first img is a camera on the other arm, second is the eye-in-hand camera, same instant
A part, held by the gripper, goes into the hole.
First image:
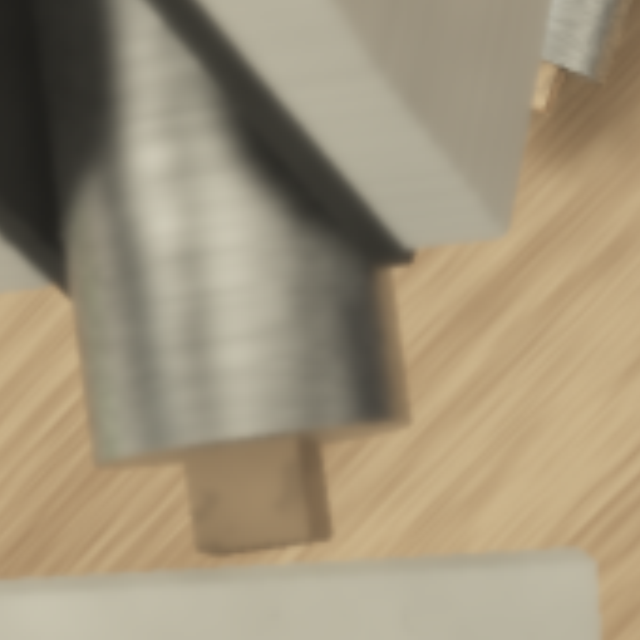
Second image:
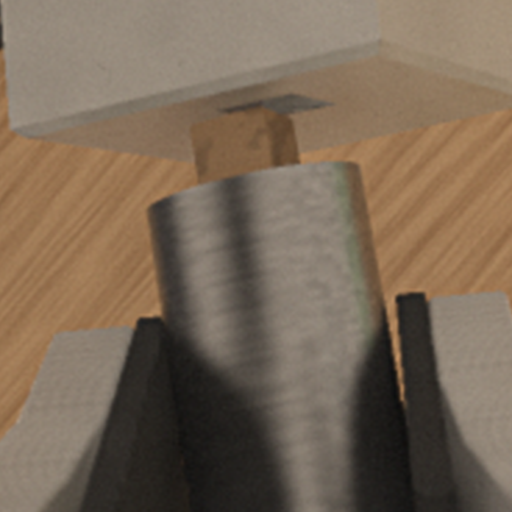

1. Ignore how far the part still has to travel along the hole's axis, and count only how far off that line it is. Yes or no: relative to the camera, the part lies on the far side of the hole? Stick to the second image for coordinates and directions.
No

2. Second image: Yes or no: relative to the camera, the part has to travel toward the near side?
No

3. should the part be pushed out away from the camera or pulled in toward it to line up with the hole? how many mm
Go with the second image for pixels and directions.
pushed out away from the camera, 1.8 mm

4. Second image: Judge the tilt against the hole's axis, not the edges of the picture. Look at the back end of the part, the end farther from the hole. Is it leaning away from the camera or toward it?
Toward it

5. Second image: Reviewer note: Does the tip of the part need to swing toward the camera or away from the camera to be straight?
The tip needs to swing 3° toward the camera.

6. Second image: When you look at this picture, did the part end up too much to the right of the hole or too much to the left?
left

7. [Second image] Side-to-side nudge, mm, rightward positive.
3.0 mm

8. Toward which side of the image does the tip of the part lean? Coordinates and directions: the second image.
Left

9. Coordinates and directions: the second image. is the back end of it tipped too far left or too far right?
right
